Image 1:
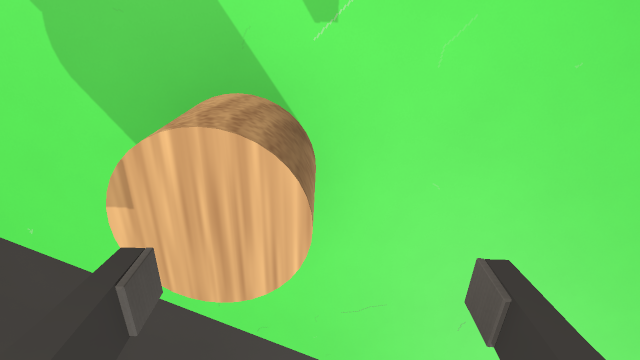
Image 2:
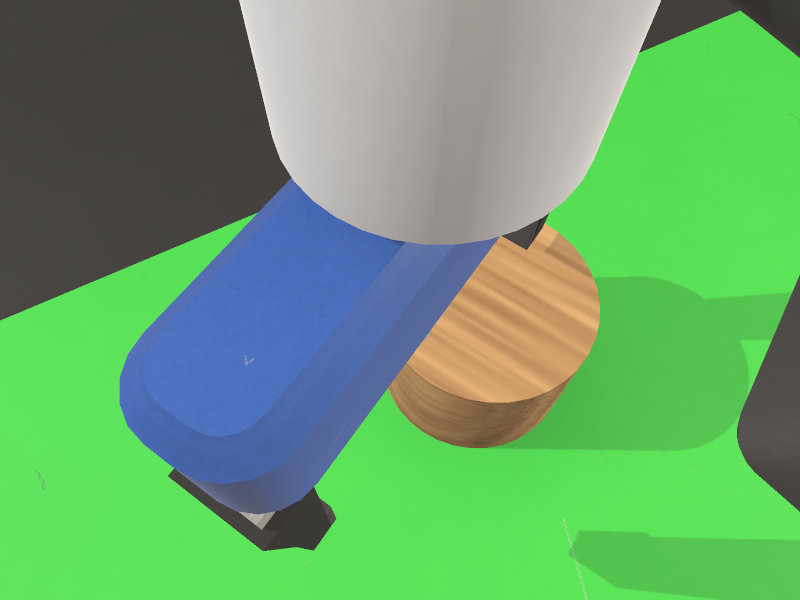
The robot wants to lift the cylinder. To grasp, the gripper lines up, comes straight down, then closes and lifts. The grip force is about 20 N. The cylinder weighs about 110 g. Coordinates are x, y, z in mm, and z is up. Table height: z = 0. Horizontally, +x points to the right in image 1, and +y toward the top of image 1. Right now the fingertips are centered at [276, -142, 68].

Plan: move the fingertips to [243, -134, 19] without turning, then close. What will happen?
It's held firmly, and lifts cleanly.

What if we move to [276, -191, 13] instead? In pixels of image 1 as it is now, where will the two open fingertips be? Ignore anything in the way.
[227, 273] and [407, 279]

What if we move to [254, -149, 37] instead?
[140, 231] and [375, 238]

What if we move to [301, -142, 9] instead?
[272, 183] and [473, 190]

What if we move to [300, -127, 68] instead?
[234, 226] and [566, 237]

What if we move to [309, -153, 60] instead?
[277, 281] and [553, 290]

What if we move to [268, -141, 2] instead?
[203, 174] and [396, 181]

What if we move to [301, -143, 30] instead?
[264, 209] and [492, 217]
